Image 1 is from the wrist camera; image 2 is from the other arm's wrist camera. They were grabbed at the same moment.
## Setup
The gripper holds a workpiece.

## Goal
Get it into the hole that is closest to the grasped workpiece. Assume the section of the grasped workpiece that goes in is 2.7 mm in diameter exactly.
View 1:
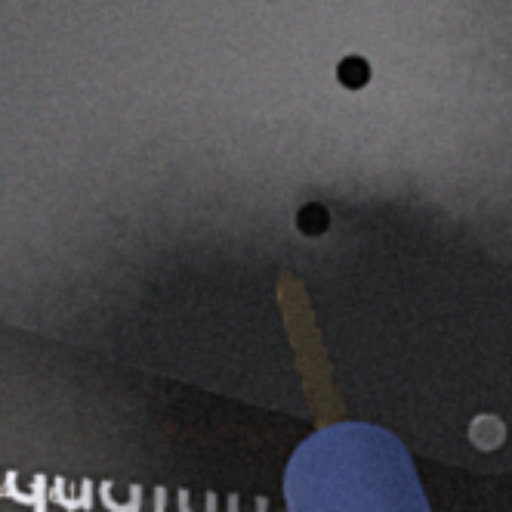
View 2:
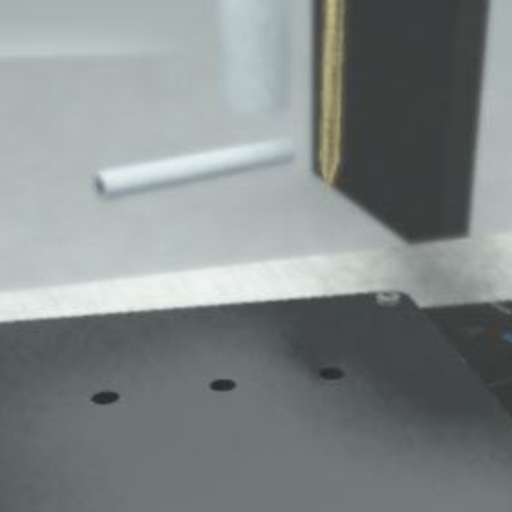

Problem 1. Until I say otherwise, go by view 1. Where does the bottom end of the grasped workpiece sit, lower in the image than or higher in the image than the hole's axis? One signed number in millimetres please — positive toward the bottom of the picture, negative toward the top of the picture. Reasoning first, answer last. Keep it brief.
Tip at [285, 273], hole at [312, 219]
Gap along the axis ≈ 30.5 mm
Pushed straight in, it lands at [319, 215]
Its miss has a component of 5.0 px toward the top of the picture
Scale that way ≈ 8.5 px/mm
Offset = 5.0 / 8.5 = 0.6 mm
Final answer: -0.6
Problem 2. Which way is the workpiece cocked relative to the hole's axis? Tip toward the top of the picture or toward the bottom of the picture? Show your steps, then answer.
Tip at [285, 273]
30 mm back along its center line: [329, 415]
If it were straight, that would be at [235, 355]
The difference has a component of 59.8 px toward the bottom of the picture
At about 11.89 px/mm, that's 59.8 / 11.89 = 5.0 mm
Its back end leans asin(5.0 / 30) = 10° that way, so its tip points toward the top of the picture
Final answer: Up
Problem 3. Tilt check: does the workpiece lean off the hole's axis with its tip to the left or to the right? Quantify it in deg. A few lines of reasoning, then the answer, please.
Tip at [285, 273]
30 mm back along its center line: [329, 415]
If it were straight, that would be at [235, 355]
The difference has a component of 92.6 px to the right
At about 12.26 px/mm, that's 92.6 / 12.26 = 7.6 mm
Its back end leans asin(7.6 / 30) = 15° that way, so its tip points to the left
Final answer: Left, 15°
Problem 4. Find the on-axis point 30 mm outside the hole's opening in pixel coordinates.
[277, 277]
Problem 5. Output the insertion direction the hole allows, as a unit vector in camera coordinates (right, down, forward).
[0.21, -0.21, 0.96]
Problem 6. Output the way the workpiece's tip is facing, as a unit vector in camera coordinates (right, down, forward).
[-0.05, -0.37, 0.93]
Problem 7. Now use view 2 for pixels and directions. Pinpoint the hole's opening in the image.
[331, 373]
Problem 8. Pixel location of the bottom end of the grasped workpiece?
[328, 189]
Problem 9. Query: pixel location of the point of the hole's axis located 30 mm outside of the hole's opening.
[334, 193]
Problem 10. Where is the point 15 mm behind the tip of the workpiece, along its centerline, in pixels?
[331, 81]
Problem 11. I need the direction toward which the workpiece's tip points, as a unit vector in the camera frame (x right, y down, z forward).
[-0.06, 0.97, 0.24]
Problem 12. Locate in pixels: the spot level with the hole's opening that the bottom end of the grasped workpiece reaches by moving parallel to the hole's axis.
[326, 372]
